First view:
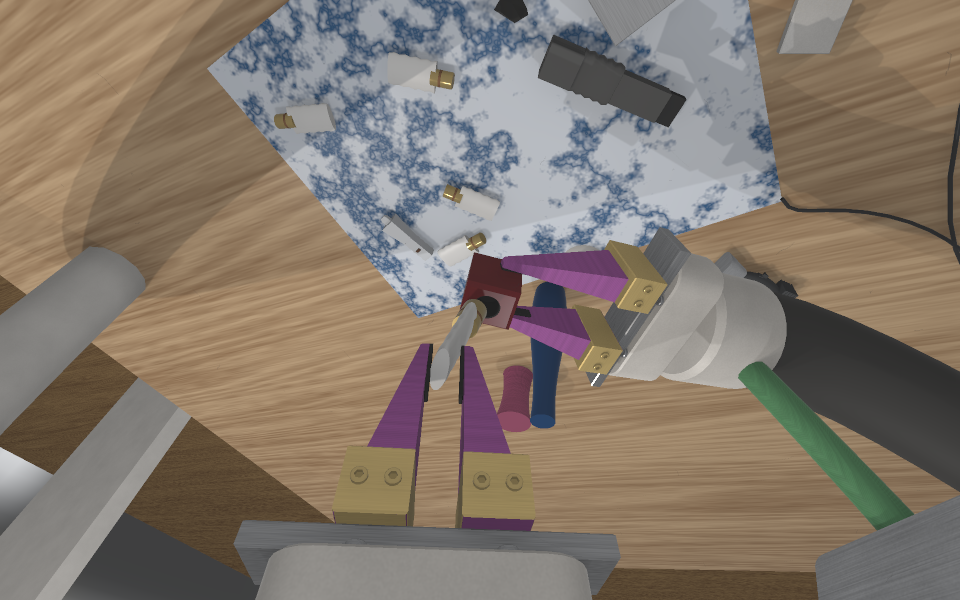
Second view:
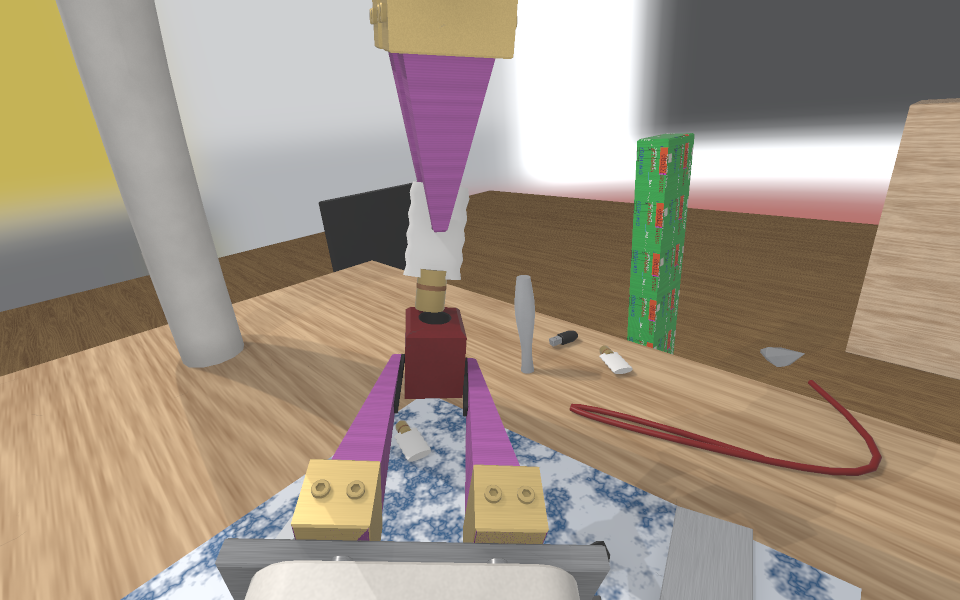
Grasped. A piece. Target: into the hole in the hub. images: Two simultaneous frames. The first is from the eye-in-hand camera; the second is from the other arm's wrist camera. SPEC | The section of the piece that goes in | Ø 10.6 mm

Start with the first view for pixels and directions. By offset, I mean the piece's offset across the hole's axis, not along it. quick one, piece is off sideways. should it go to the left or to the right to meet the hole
to the right
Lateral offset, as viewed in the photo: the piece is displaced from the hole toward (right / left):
Left
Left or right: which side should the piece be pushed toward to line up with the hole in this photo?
right
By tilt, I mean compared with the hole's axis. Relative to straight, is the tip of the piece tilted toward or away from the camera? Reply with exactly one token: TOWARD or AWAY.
AWAY
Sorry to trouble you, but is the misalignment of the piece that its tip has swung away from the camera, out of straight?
Yes
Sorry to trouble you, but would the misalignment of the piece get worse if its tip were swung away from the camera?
Yes
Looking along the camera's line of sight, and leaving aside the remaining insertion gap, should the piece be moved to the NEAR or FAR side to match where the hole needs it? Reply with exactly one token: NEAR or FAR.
NEAR
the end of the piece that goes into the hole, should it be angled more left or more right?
left
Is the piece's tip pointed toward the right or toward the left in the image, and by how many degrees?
Toward the right, 11.0°
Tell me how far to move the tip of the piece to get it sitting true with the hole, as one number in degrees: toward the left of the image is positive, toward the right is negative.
11.0°
